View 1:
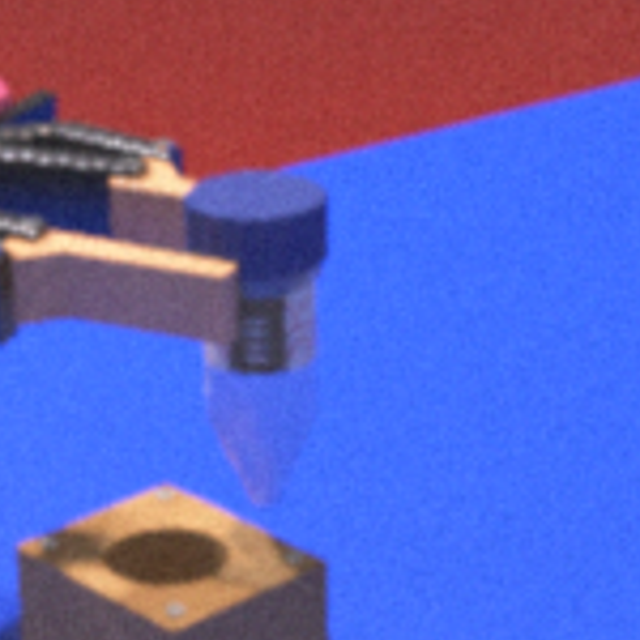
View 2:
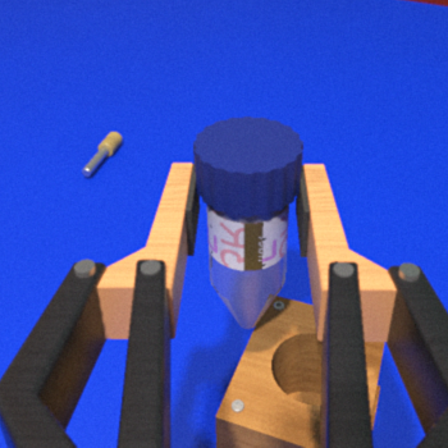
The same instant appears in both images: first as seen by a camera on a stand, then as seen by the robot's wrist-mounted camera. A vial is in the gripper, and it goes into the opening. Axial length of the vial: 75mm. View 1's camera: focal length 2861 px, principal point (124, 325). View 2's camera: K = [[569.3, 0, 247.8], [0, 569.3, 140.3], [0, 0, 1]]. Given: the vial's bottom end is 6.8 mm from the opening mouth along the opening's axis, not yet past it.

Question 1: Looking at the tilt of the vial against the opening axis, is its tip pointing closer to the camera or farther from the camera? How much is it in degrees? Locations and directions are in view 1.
closer, 1 deg
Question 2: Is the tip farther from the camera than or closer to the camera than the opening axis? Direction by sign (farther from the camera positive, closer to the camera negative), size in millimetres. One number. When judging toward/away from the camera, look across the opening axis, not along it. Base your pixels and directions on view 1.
+13.0
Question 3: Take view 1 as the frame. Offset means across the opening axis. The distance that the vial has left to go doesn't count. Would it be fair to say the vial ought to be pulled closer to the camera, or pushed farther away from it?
pulled
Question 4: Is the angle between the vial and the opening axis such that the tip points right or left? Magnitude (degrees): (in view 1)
0 deg
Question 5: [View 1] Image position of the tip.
(265, 500)
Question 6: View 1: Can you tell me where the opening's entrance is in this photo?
(166, 556)
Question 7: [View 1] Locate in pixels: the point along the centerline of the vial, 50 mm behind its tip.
(259, 299)
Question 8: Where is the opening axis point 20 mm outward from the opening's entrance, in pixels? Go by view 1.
(163, 477)
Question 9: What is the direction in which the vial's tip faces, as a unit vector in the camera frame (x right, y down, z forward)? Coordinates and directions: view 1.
[0.05, 0.92, 0.38]
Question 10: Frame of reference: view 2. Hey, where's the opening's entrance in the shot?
(313, 366)
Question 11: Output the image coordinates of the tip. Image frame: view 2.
(247, 321)
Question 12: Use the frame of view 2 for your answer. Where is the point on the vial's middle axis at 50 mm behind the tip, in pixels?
(247, 211)
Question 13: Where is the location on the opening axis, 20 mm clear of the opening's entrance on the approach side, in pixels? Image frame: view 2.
(317, 326)
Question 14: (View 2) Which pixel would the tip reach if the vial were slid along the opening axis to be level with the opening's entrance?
(247, 335)
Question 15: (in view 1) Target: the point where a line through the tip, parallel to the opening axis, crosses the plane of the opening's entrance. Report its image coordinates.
(266, 527)
